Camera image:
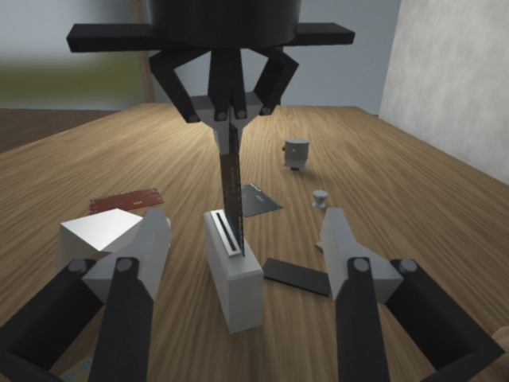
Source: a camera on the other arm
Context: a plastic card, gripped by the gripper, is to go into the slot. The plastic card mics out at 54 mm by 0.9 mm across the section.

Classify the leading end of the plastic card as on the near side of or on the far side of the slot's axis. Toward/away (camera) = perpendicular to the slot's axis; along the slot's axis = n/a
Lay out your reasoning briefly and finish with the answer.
Bottom at (233, 234), slot at (224, 229)
Gap along the axis ≈ 1.2 mm
Pushed straight in, it lands at (233, 235)
Its miss has a component of 6.7 px to the near side
Scale that way ≈ 0.74 px/mm
Offset = 6.7 / 0.74 = 9.1 mm
=> Near side
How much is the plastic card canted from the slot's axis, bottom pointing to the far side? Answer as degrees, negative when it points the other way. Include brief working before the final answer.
If it were straight, the plastic card would be seen about 56° from end-on
It's seen about 54° from end-on
Its back end leans 56 - 54 = 2° to the near side, so its bottom points to the far side
=> +2
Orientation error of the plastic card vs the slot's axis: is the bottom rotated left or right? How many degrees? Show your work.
Bottom at (233, 234)
50 mm back along its center line: (229, 172)
If it were straight, that would be at (232, 172)
The difference has a component of 3.0 px left
At about 1.5 px/mm, that's 3.0 / 1.5 = 2.0 mm
Its back end leans asin(2.0 / 50) = 2° that way, so its bottom points right
=> Right, 2°
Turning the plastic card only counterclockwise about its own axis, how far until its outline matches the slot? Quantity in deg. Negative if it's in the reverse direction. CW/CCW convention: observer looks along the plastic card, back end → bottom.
+1
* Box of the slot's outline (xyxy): [215, 212, 236, 251]
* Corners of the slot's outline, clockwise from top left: (215, 212), (218, 212), (236, 250), (232, 251)
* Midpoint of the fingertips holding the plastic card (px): (226, 145)
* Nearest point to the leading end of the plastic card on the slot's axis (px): (224, 228)
